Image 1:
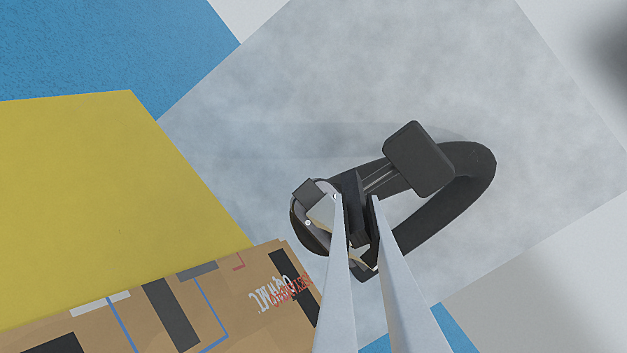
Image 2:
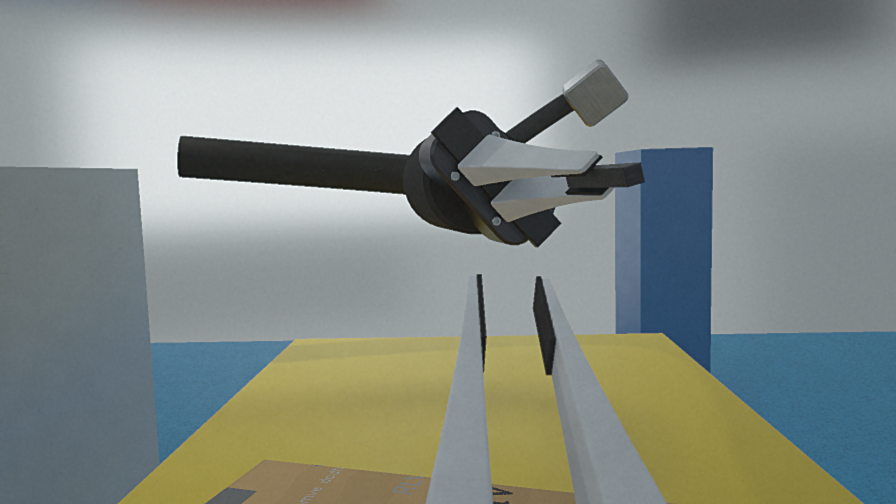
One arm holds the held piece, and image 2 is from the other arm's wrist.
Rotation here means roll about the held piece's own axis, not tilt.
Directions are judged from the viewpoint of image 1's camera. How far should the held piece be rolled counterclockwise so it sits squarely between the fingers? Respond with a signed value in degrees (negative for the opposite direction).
-28.8
